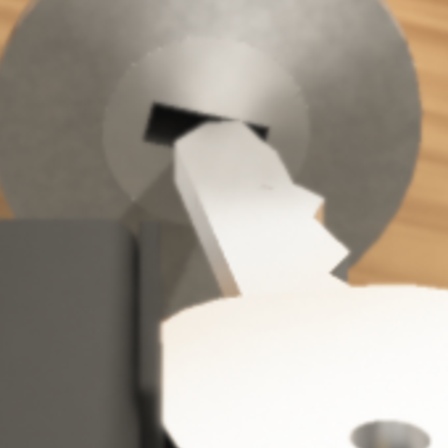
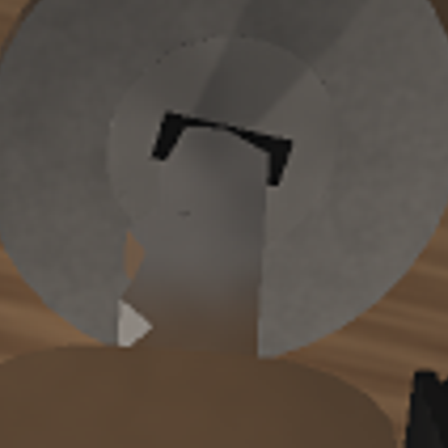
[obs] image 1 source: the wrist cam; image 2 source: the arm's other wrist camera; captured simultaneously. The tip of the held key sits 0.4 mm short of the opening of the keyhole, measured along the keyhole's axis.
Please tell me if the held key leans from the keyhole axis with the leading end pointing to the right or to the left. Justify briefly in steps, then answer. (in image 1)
Leading end at (223, 140)
30 mm back along its center line: (327, 348)
If it were straight, that would be at (241, 386)
The difference has a component of 88.1 px to the right
At about 18.87 px/mm, that's 88.1 / 18.87 = 4.7 mm
Its rear end leans asin(4.7 / 30) = 9° that way, so its leading end points to the left
Answer: left
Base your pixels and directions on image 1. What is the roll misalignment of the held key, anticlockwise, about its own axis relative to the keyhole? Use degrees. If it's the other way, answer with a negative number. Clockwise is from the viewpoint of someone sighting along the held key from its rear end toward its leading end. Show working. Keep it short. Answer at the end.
Across its leading end, its midline runs from (206, 141) to (240, 139)
Matched to the keyhole, that would run from (207, 137) to (240, 143)
So it's rolled about 13° anticlockwise
Answer: 13
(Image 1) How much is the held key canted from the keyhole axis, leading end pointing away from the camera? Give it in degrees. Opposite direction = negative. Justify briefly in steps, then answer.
Leading end at (223, 140)
30 mm back along its center line: (327, 348)
If it were straight, that would be at (241, 386)
The difference has a component of 28.2 px nearer to the camera
At about 16.03 px/mm, that's 28.2 / 16.03 = 1.8 mm
Its rear end leans asin(1.8 / 30) = 3° that way, so its leading end points further from the camera
Answer: 3
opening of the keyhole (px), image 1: (205, 134)
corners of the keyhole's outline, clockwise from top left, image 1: (152, 101), (270, 127), (258, 166), (142, 141)
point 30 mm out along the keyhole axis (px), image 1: (219, 378)
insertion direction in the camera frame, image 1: [0.00, -0.57, 0.82]
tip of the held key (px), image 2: (203, 147)
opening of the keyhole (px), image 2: (222, 149)
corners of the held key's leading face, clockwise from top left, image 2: (185, 126), (224, 128), (221, 169), (182, 166)
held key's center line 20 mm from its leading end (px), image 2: (184, 316)
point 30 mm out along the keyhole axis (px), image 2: (295, 383)
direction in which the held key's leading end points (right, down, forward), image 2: [0.15, -0.60, 0.78]
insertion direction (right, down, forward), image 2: [0.00, -0.55, 0.83]
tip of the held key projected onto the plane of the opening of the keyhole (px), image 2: (202, 145)
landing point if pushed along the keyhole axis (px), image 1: (223, 137)
